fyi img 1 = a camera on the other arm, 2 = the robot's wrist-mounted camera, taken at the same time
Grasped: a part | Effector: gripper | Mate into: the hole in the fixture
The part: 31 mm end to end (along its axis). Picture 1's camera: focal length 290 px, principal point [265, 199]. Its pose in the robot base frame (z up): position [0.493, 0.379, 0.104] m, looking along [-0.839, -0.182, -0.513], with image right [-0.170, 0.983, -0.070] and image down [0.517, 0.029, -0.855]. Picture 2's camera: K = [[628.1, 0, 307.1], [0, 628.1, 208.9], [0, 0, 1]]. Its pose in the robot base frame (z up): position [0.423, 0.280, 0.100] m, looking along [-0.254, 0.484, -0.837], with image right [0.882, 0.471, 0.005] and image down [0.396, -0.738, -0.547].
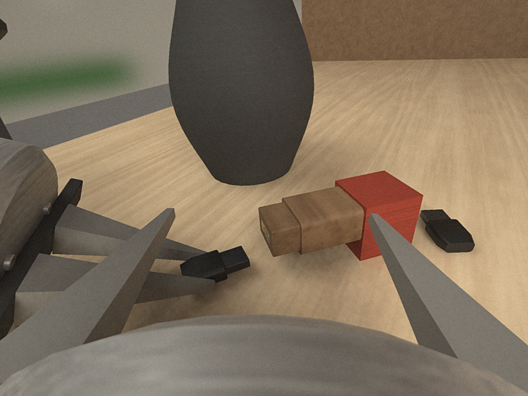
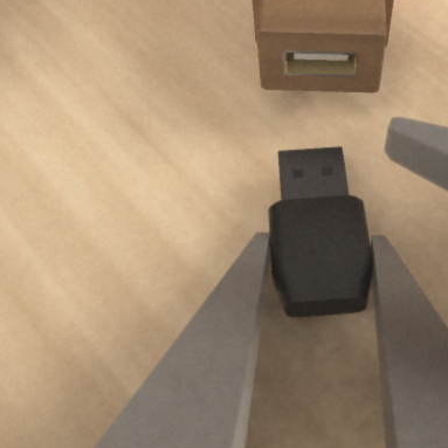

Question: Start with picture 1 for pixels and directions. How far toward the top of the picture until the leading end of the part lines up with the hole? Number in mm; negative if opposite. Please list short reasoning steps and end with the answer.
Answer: Tip at [245, 255], hole at [265, 231]
Gap along the axis ≈ 10.5 mm
Pushed straight in, it lands at [266, 250]
Its miss has a component of 18.8 px toward the bottom of the picture
Scale that way ≈ 2.08 px/mm
Offset = 18.8 / 2.08 = 9.0 mm
=> 9.0

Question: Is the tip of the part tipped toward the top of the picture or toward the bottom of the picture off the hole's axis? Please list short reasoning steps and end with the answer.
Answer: Tip at [245, 255]
20 mm back along its center line: [206, 269]
If it were straight, that would be at [205, 265]
The difference has a component of 3.4 px toward the bottom of the picture
At about 2.14 px/mm, that's 3.4 / 2.14 = 1.6 mm
Its back end leans asin(1.6 / 20) = 5° that way, so its tip points toward the top of the picture
=> Up

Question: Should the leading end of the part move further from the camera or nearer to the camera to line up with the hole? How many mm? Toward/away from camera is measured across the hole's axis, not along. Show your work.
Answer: Picture 1: tip at [245, 255], hole at [265, 231]
Picture 2: tip at [310, 155], hole at [320, 63]
Let g be the gap along the axis, d the offset away from picture 1's camera, and s the offset downward in picture 1
s ≈ 9.0 mm
In picture 1 it looks 12.0 mm out along the axis: 0.98 g + 0.18 d - 0.01 s = 12.0
In picture 2 it looks -1.4 mm across the axis (right is positive): -0.77 d + 0.64 s = -1.4
Solving: g = 10.6 mm, d = 9.3 mm
=> Nearer, 9.3 mm

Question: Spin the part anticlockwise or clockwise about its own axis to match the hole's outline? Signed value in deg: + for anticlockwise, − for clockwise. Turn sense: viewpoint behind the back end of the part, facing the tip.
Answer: -1
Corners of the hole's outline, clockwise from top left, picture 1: [261, 219], [268, 234], [269, 243], [262, 228]
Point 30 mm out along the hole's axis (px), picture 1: [201, 246]
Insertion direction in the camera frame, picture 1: [0.96, -0.20, 0.21]
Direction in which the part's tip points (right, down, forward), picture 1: [0.92, -0.26, 0.30]
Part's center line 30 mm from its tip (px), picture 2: [325, 302]
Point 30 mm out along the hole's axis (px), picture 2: [316, 203]
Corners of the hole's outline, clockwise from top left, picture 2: [285, 52], [356, 54], [354, 74], [286, 73]
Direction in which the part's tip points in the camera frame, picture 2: [-0.08, -0.84, 0.54]
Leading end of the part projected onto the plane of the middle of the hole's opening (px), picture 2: [311, 112]
